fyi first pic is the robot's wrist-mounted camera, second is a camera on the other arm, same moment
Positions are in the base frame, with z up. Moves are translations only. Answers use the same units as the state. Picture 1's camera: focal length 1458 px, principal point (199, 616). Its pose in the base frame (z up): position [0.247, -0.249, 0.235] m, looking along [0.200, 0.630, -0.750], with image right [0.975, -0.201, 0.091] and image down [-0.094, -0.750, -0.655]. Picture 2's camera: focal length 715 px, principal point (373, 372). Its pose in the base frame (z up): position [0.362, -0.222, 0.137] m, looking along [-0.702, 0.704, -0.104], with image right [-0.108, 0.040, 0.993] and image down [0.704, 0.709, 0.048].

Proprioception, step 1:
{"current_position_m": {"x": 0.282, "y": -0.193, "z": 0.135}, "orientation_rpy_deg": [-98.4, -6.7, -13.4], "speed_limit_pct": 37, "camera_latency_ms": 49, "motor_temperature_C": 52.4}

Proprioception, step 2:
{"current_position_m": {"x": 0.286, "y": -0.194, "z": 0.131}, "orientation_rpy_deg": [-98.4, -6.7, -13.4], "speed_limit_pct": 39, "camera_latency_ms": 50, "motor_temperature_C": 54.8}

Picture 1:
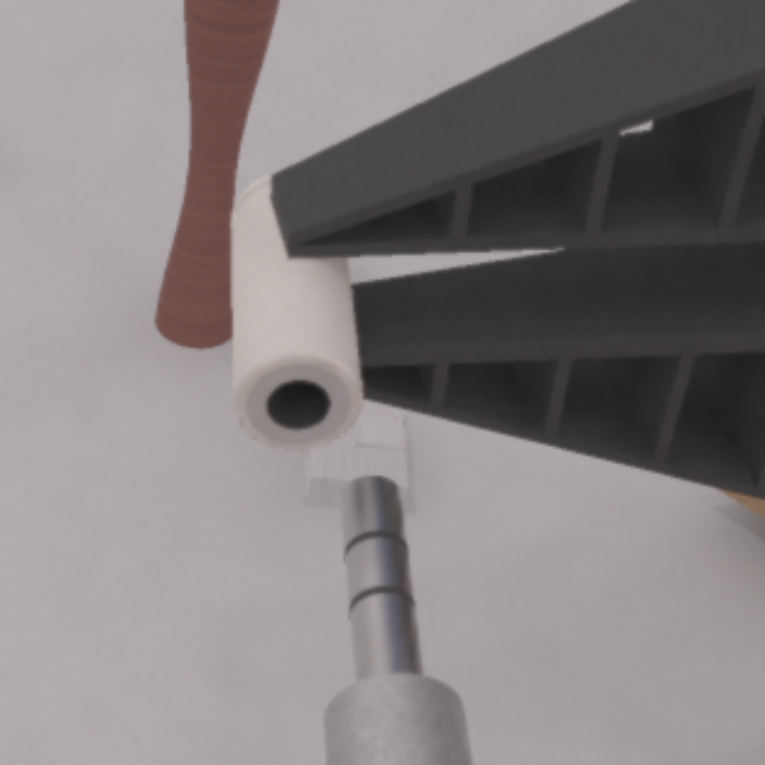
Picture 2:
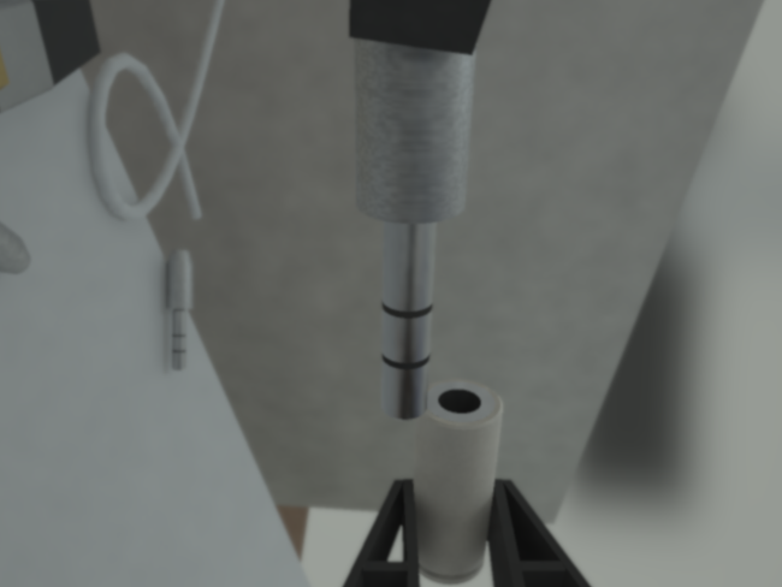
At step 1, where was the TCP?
{"x": 0.282, "y": -0.193, "z": 0.135}
